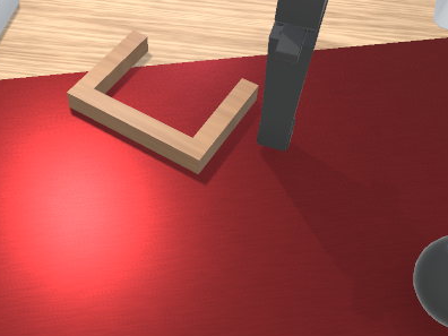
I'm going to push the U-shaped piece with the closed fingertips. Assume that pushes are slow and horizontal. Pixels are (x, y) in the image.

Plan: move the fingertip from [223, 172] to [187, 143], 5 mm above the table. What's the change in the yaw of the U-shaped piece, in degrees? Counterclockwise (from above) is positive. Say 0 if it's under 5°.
0
